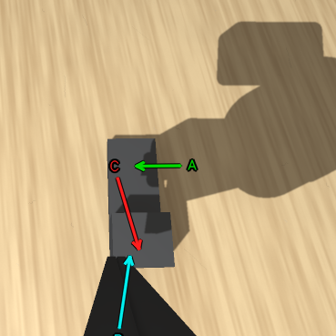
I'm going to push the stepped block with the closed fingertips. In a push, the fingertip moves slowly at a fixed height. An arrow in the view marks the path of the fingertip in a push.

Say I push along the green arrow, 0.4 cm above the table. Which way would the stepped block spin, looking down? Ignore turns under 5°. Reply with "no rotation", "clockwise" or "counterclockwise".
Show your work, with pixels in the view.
The push goes from (179, 165) to (136, 166).
In the view, it goes mostly left.
The center of mass is at (135, 216).
The push's line passes above the center of mass.
Pushing left, above the center of mass, turns it counterclockwise.
Answer: counterclockwise
